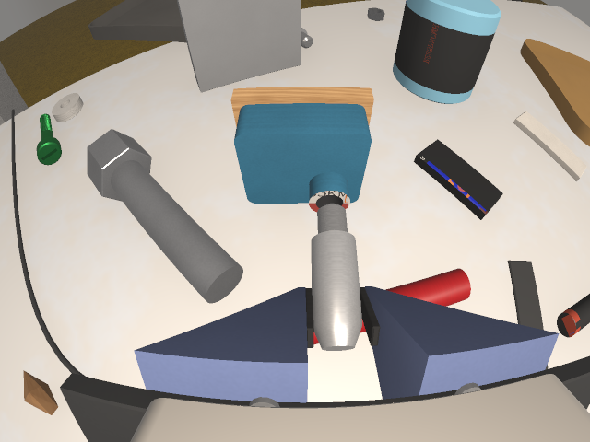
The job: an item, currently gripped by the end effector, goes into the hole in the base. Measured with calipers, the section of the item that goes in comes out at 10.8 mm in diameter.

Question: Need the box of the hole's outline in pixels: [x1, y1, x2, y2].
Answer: [315, 195, 343, 210]

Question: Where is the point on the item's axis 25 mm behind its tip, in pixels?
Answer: [334, 269]

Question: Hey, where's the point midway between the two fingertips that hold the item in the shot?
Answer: [334, 295]

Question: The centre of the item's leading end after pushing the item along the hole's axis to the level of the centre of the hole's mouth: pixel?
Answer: [330, 191]

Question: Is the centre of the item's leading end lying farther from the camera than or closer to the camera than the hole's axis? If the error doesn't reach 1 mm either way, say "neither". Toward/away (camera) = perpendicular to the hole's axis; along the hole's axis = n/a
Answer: Closer

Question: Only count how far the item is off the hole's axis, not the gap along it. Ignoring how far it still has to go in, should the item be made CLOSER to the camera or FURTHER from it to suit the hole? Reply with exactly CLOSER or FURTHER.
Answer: FURTHER

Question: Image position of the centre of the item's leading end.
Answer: [331, 208]

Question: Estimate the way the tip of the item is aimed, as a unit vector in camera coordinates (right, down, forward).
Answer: [-0.01, -0.85, 0.52]

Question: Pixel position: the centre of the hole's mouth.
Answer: [329, 202]

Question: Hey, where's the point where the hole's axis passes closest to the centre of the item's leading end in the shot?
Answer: [330, 220]

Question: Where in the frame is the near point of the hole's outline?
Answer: [329, 195]
